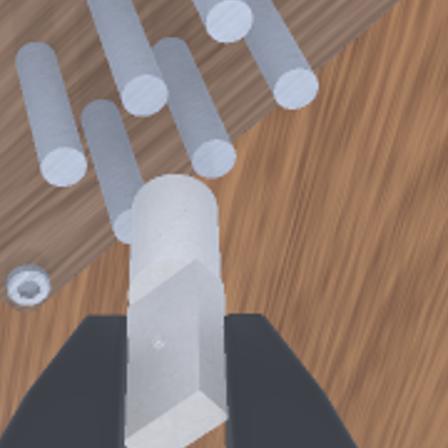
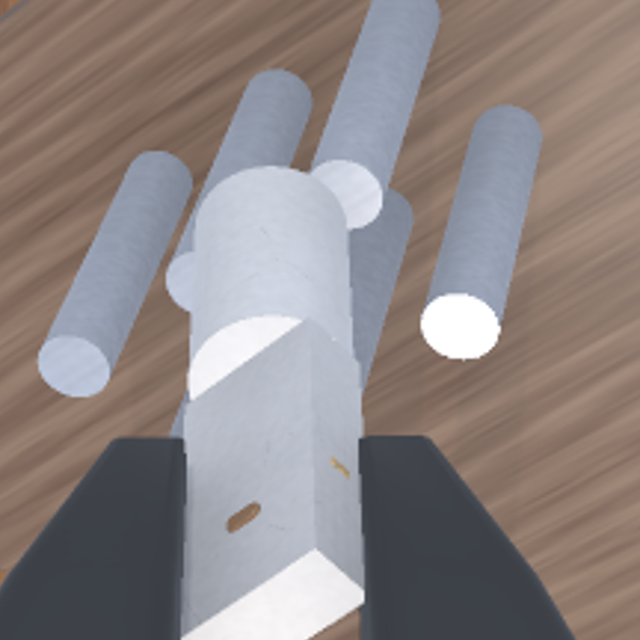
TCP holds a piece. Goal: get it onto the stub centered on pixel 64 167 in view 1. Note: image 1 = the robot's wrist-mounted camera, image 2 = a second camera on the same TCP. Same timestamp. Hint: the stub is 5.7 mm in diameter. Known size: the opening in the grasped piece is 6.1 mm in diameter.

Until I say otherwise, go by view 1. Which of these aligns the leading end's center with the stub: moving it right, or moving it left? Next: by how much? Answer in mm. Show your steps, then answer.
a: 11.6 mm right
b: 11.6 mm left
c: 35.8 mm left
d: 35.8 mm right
Leading end at (174, 209), stub at (64, 167)
Gap along the axis ≈ 1.2 mm
Pushed straight on, it lands at (172, 204)
Its miss has a component of 92.6 px right
Scale that way ≈ 7.98 px/mm
Offset = 92.6 / 7.98 = 11.6 mm
Answer: b
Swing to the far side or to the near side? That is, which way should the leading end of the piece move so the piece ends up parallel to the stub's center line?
Near side
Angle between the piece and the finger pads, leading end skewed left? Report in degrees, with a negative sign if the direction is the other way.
0
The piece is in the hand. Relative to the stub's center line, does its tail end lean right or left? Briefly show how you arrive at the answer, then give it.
Leading end at (174, 209)
30 mm back along its center line: (175, 359)
If it were straight, that would be at (229, 359)
The difference has a component of 52.1 px left
At about 9.09 px/mm, that's 52.1 / 9.09 = 5.7 mm
Its tail end leans asin(5.7 / 30) = 11° that way, so its leading end points right
Answer: Left
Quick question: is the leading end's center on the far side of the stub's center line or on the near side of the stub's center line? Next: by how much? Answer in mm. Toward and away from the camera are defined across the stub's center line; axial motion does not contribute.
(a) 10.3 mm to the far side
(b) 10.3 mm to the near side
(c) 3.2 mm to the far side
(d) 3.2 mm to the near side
a
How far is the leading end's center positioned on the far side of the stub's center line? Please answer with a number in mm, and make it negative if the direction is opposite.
10.3
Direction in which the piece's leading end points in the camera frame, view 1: [0.00, -0.59, 0.81]
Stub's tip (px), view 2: (459, 327)
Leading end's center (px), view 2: (271, 229)
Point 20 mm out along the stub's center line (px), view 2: (417, 495)
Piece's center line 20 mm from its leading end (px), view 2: (271, 398)
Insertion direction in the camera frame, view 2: [0.20, -0.56, 0.80]
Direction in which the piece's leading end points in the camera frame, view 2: [0.00, -0.59, 0.81]
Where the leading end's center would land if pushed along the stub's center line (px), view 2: (274, 220)
